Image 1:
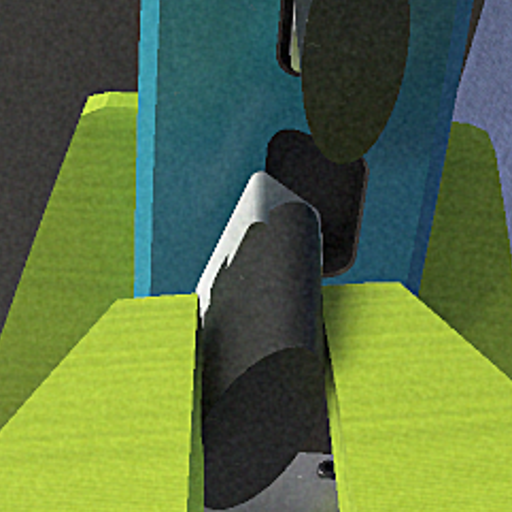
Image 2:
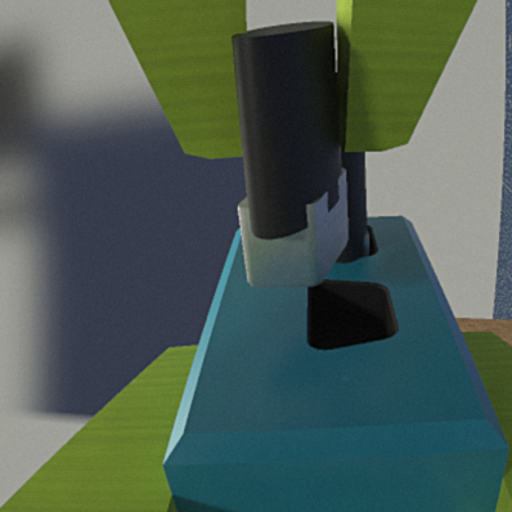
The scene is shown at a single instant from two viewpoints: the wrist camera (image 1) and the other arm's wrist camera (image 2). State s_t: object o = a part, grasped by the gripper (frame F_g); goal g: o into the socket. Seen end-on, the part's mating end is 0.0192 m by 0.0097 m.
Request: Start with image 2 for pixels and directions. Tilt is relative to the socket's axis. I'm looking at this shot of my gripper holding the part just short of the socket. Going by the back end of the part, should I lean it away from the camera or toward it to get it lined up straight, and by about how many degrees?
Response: Away from the camera, 4°

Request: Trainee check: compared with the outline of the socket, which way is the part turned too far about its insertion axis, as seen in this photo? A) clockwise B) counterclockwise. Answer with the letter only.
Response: A

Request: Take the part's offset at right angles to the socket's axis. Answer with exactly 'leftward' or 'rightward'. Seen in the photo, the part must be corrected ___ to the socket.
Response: rightward

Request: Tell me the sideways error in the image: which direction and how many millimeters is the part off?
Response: Left, 6.5 mm
